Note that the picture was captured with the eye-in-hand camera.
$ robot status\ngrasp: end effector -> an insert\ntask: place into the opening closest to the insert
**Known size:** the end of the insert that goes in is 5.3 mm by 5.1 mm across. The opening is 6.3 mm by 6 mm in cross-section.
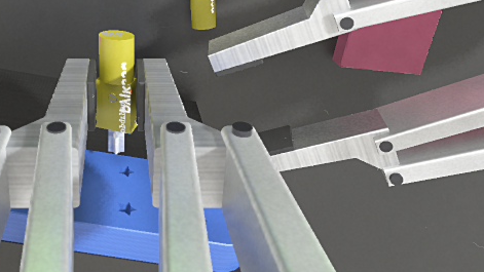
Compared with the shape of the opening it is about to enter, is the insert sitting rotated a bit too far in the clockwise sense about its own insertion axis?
Yes

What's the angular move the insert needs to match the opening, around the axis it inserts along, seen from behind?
21.5 degrees counterclockwise

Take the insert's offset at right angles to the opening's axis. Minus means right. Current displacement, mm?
4 mm

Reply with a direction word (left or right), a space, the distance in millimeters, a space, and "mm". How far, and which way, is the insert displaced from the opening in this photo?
left 4 mm

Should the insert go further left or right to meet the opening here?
right

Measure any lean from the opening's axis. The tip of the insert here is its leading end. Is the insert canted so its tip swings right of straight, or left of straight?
Right

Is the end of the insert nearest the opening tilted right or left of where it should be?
right
